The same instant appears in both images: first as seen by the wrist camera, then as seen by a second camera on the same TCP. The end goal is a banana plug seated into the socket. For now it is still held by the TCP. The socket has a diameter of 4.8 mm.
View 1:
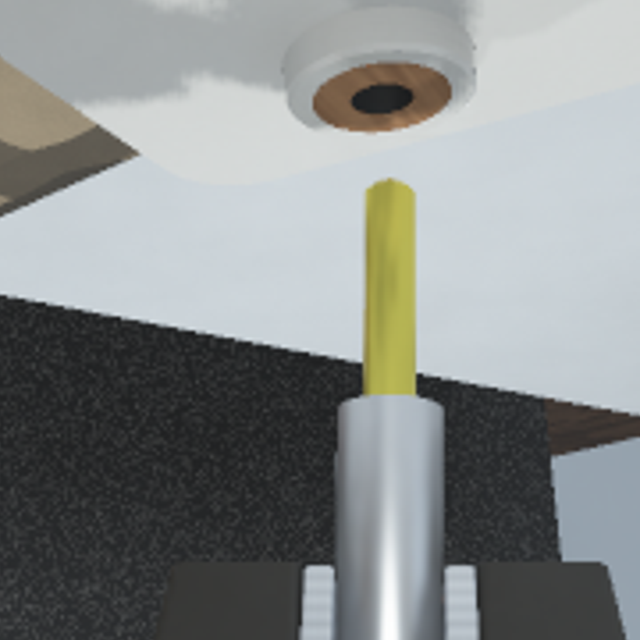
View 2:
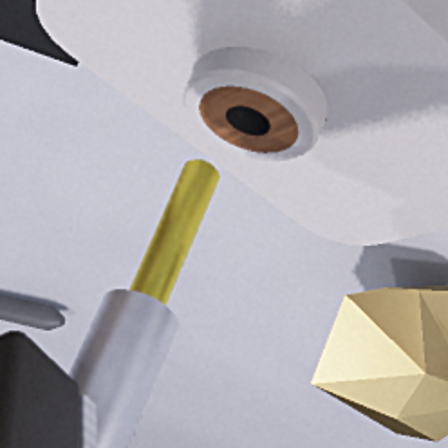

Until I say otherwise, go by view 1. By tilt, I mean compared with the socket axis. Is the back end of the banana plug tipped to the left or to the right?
left
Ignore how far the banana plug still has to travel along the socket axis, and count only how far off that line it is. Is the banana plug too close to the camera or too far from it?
Too far
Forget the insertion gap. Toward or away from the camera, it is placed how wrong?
Too far away from the camera
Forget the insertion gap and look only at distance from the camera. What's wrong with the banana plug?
Too far from the camera.
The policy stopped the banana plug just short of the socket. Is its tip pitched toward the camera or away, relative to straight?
Its tip is pitched away from the camera.
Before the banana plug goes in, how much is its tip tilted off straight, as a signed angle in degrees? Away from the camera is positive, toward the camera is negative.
+4.8°
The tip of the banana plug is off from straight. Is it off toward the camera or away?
away
